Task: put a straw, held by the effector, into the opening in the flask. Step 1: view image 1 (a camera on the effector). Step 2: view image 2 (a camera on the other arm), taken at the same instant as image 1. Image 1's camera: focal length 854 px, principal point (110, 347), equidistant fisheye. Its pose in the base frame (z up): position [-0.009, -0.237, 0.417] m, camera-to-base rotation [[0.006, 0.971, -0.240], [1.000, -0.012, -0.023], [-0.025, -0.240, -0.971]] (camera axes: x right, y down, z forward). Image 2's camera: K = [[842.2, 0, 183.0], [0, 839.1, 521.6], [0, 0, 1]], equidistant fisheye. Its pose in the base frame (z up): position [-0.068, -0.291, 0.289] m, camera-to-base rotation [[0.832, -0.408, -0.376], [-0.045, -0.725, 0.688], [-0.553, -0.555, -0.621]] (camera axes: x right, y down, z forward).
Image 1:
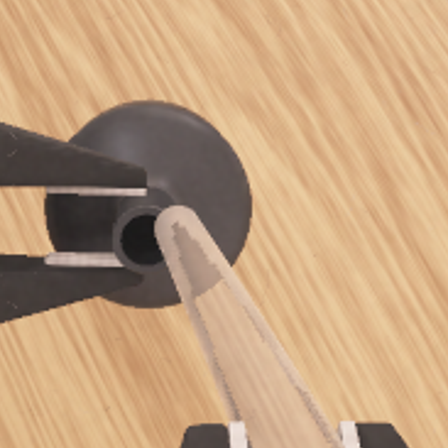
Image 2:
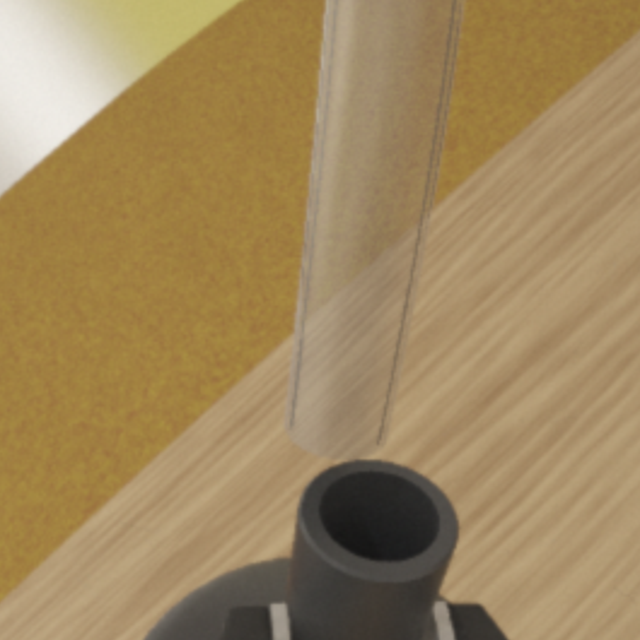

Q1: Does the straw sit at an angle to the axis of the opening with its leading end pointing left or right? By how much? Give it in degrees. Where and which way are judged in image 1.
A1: Left, 5 degrees
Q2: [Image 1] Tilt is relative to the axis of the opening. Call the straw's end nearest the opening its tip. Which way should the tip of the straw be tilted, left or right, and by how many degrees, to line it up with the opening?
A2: Right, 5 degrees
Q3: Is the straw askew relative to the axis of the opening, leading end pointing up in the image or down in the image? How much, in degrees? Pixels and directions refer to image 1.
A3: Up, 2 degrees
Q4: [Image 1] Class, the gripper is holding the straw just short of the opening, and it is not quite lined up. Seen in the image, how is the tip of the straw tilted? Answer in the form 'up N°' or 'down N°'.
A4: up 2°
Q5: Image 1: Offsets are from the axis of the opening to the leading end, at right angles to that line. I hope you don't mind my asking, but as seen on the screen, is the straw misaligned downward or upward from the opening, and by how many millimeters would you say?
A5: Upward, 4.2 mm
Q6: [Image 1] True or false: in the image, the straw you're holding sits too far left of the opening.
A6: False
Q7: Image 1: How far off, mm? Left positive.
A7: -7.1 mm
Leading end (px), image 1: (177, 228)
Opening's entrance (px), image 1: (146, 240)
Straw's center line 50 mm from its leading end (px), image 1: (211, 292)
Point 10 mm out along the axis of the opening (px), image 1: (146, 249)
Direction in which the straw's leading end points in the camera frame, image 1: [-0.04, -0.36, 0.93]
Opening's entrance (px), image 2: (380, 514)
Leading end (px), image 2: (336, 427)
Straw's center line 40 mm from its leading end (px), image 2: (391, 33)
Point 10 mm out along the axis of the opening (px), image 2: (396, 443)
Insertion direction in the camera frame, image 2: [0.01, 0.66, 0.75]
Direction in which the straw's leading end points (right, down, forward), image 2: [-0.02, 0.73, 0.68]
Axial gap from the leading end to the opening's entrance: 0.0056 m
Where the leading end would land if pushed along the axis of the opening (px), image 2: (330, 466)
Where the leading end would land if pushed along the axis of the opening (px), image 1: (176, 223)
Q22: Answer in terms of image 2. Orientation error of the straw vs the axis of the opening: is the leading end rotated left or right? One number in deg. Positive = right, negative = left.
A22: 0
